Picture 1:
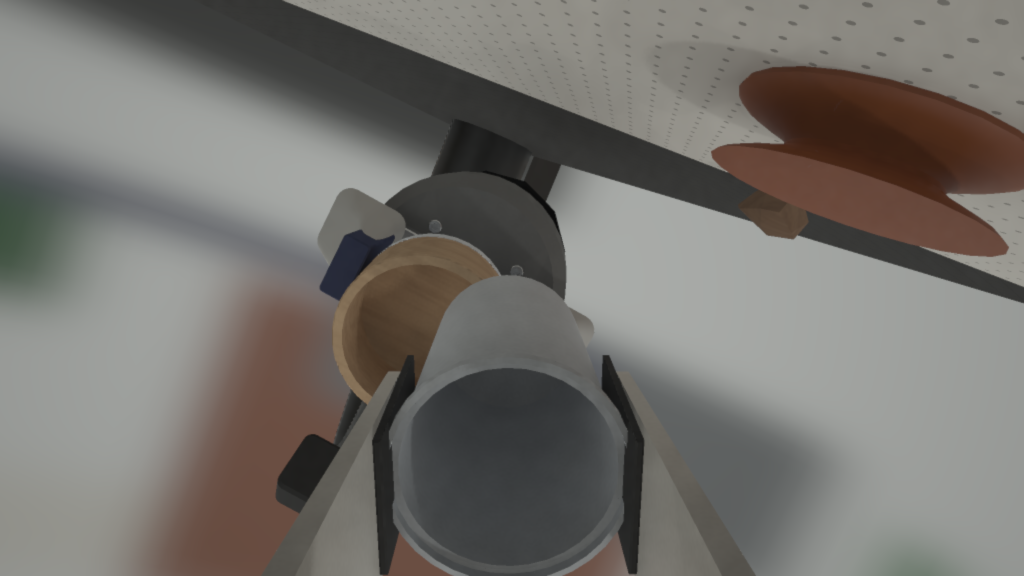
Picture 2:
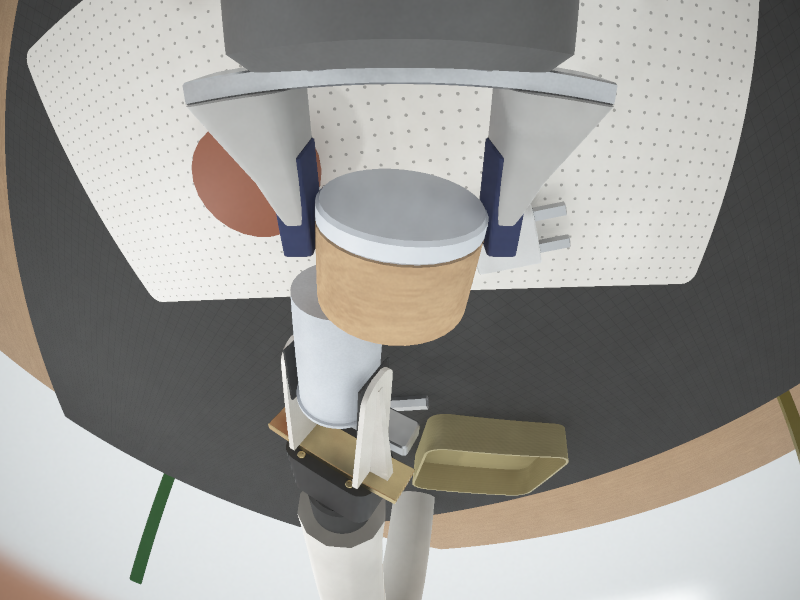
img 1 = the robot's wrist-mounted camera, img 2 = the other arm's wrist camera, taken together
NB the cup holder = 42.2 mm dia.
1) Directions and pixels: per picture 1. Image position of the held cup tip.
[508, 343]
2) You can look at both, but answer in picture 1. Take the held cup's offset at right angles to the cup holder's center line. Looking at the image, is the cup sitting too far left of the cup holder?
No
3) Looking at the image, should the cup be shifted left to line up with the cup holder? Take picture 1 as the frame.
Yes
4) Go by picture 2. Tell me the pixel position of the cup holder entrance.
[392, 292]
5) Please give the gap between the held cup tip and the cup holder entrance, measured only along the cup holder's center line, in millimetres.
11.2 mm
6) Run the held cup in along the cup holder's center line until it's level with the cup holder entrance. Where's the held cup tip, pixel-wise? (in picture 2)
[338, 263]
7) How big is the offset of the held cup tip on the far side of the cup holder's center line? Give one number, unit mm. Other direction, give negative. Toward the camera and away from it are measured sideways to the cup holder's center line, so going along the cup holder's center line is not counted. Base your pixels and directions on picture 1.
-7.7
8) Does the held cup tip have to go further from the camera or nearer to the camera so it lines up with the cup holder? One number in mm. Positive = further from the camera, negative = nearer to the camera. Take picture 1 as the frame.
+7.7
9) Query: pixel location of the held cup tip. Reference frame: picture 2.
[338, 288]
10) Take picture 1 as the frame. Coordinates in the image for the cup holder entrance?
[420, 341]
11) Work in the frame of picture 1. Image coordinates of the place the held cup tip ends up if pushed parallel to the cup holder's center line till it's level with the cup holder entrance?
[508, 330]
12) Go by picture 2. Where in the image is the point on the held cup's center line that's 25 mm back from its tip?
[338, 336]
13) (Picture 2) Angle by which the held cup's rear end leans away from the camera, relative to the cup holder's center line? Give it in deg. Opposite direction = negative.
-0.6
